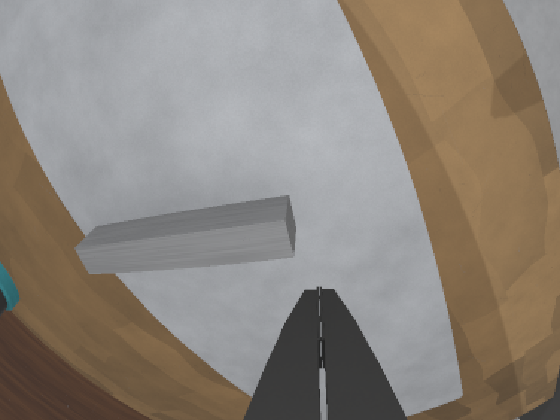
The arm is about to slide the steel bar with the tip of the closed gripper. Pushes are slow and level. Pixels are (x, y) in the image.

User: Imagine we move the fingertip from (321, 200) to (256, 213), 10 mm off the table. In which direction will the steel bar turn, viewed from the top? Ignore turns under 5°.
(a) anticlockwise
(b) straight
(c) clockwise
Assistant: b
